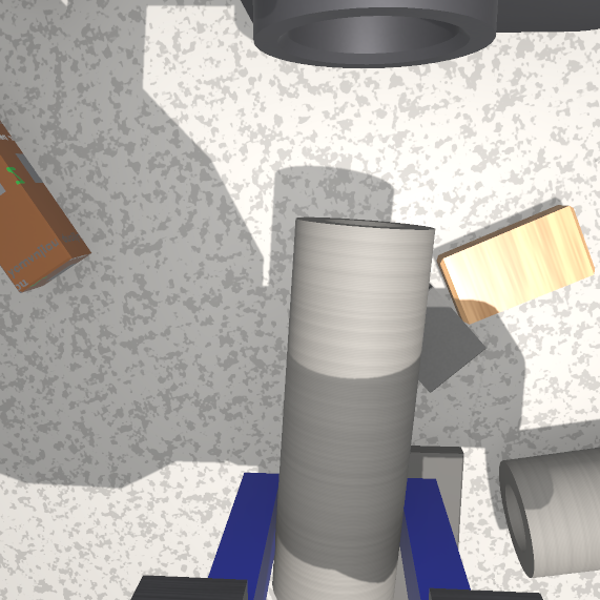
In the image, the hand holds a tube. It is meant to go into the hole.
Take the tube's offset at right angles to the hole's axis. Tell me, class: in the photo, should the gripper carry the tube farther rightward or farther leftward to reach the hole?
It should carry it farther rightward.
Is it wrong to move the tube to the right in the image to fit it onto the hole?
No
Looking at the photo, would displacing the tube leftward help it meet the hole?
No
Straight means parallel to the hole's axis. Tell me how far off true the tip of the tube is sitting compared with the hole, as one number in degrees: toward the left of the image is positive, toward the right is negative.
-4°
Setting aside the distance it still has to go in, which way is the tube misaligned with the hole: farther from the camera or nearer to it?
Farther
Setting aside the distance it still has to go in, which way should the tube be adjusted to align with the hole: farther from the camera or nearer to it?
Nearer
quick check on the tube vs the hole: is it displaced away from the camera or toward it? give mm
away from the camera, 8.4 mm
